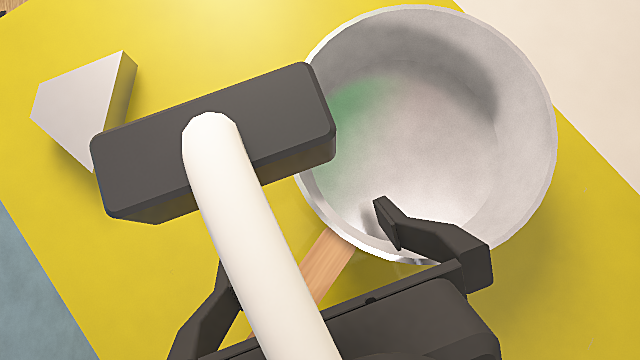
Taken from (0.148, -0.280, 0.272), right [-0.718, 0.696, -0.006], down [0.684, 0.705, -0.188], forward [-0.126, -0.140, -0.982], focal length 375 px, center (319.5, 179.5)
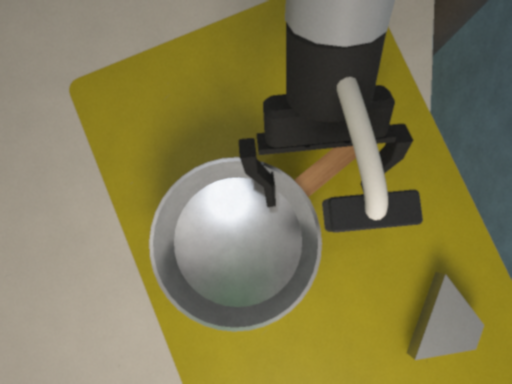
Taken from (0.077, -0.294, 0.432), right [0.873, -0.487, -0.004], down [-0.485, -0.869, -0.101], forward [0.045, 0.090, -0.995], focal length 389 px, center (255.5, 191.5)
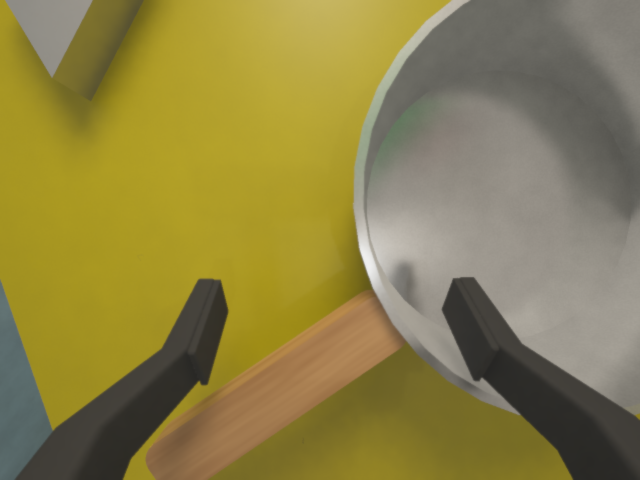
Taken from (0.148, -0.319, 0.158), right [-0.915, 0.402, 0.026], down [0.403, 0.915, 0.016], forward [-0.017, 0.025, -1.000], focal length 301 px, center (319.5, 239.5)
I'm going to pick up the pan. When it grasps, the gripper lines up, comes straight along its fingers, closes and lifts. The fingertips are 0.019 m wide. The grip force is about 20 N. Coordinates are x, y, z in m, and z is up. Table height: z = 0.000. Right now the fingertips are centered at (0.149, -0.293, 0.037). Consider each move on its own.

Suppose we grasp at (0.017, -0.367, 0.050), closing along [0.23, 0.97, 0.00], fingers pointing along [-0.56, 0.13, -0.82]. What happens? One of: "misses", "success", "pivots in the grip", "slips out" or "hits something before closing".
pivots in the grip

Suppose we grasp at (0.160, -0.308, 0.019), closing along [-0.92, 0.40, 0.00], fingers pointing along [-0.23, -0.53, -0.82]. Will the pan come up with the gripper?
No

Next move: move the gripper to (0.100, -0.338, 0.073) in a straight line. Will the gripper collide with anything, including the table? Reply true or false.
false

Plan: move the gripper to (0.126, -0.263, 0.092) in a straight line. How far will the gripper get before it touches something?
All the way

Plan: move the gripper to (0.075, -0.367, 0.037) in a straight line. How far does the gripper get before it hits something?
All the way
